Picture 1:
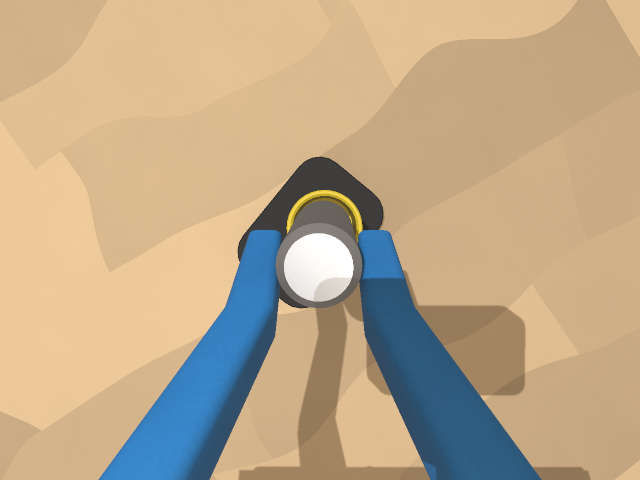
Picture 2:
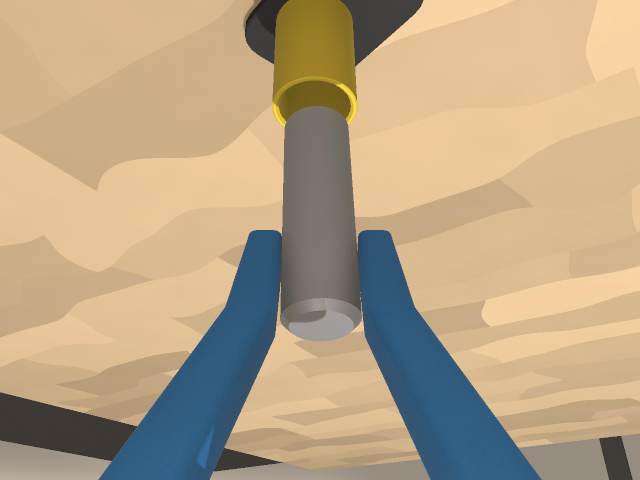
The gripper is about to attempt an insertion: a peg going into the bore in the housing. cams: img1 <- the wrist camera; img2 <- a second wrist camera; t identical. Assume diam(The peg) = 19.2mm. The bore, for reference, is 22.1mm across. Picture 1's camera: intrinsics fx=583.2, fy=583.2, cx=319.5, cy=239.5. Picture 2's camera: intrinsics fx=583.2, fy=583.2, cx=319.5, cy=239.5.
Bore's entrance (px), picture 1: (324, 228)
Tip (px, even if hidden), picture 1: (323, 228)
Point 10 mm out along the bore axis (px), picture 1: (324, 228)
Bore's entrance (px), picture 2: (314, 109)
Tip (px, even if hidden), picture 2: (316, 126)
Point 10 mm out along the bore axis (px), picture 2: (314, 134)
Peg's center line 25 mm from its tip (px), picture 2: (317, 189)
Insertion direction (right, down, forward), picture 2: [-0.01, -0.86, 0.51]
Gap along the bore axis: 7.0 mm
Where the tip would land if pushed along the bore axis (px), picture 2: (316, 108)
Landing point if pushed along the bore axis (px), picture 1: (323, 228)
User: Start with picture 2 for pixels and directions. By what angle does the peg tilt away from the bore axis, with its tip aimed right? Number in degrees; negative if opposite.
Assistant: -1
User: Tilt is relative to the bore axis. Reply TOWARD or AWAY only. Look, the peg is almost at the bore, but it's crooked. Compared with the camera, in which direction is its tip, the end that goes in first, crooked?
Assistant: AWAY
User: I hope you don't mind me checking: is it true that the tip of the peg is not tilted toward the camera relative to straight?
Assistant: Yes
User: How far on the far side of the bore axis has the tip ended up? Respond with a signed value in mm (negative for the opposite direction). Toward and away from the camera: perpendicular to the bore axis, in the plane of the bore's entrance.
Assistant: -0.1
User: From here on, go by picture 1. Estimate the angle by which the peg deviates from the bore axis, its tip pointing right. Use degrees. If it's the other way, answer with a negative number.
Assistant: 1
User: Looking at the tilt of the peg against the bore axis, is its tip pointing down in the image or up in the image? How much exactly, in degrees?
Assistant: 6 degrees up
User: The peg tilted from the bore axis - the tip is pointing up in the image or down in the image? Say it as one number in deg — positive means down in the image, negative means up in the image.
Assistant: -6
